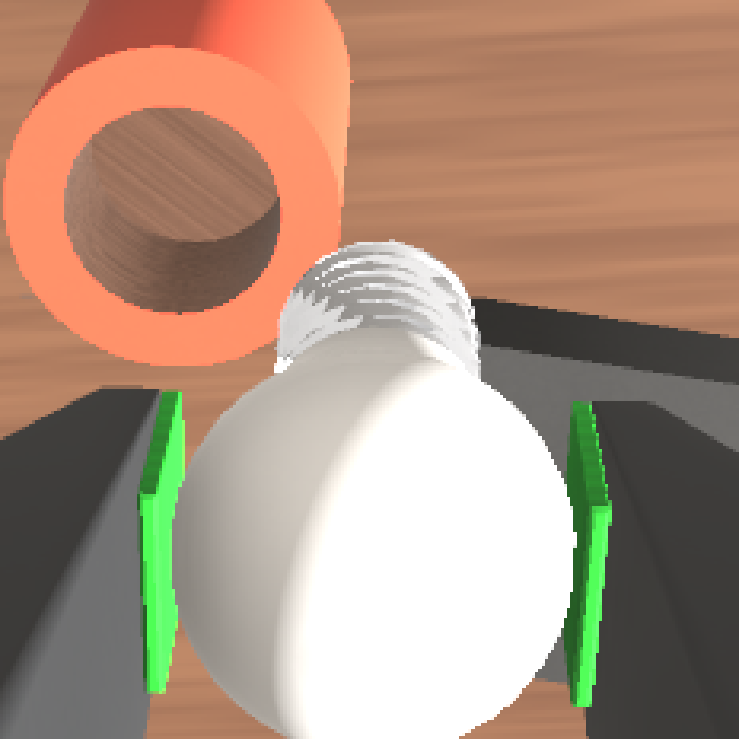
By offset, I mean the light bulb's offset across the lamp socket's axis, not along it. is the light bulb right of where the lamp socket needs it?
yes
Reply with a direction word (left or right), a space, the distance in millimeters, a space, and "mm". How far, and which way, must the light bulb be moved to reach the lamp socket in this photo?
left 18.6 mm
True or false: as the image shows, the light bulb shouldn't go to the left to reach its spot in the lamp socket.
False
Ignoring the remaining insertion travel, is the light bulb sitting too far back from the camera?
Yes.
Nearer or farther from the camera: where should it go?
nearer
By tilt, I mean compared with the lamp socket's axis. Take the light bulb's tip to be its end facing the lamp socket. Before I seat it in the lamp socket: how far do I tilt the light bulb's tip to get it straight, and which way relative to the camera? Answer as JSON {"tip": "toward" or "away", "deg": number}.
{"tip": "away", "deg": 2.4}
